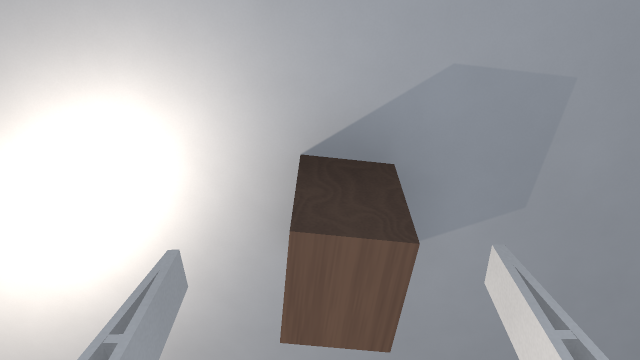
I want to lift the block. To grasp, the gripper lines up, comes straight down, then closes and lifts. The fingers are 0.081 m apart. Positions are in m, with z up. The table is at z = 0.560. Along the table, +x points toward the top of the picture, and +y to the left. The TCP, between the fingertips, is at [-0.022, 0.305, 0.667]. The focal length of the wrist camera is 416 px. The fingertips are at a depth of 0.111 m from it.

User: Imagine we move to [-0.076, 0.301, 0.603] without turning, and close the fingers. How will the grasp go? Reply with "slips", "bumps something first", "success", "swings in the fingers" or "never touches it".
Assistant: success

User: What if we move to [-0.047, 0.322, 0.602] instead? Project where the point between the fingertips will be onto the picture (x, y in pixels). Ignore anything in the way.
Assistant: [292, 215]

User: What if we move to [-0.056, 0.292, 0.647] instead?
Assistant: [371, 308]

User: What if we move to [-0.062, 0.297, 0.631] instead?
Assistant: [351, 288]

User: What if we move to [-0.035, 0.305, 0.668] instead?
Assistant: [333, 306]
